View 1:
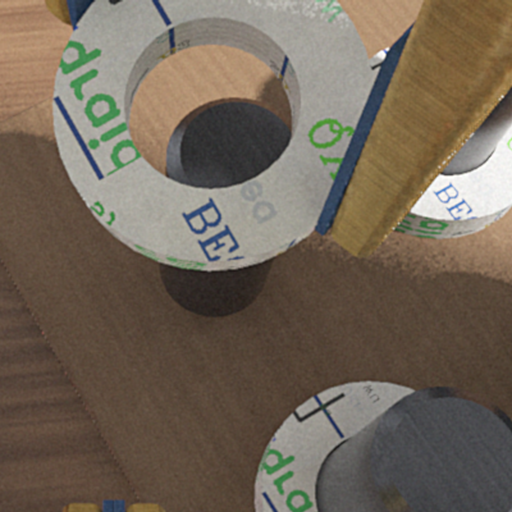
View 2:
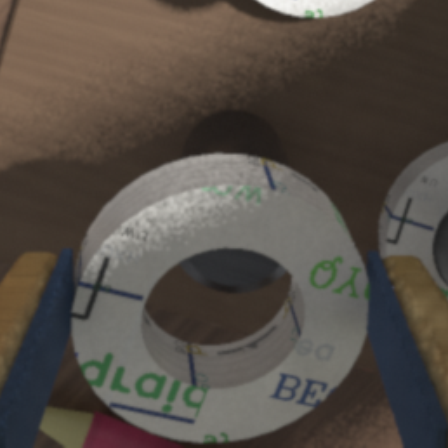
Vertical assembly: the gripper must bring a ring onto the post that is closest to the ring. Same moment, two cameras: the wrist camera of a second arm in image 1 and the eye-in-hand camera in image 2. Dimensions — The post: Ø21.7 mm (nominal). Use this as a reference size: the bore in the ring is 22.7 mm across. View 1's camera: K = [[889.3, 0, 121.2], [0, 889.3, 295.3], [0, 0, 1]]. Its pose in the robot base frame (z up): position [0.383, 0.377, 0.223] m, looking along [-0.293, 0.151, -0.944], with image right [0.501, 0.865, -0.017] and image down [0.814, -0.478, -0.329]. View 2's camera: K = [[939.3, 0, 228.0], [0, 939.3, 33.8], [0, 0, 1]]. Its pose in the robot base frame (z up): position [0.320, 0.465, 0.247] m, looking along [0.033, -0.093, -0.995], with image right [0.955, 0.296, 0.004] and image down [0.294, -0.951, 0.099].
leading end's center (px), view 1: (210, 123)
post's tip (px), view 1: (238, 152)
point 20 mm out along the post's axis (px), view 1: (254, 78)
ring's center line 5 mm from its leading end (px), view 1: (211, 113)
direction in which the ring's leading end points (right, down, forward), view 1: [0.08, 0.09, 0.99]
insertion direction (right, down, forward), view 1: [0.02, 0.33, 0.94]
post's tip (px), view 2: (236, 231)
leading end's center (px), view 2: (216, 280)
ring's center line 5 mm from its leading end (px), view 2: (220, 300)
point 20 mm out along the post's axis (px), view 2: (238, 276)
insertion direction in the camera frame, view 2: [0.00, -0.10, 1.00]
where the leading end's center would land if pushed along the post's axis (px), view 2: (216, 257)
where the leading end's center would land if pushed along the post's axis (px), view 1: (205, 158)
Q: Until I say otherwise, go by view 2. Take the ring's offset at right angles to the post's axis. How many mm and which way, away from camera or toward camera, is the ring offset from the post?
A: 4.1 mm away from the camera.
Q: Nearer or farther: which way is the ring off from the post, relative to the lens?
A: Farther
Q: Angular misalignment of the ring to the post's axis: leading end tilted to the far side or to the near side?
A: near side
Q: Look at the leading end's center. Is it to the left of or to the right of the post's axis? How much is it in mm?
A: 3.1 mm left
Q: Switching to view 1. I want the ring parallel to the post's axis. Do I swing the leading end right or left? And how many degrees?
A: 0.9° left
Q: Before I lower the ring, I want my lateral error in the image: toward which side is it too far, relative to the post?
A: The left.
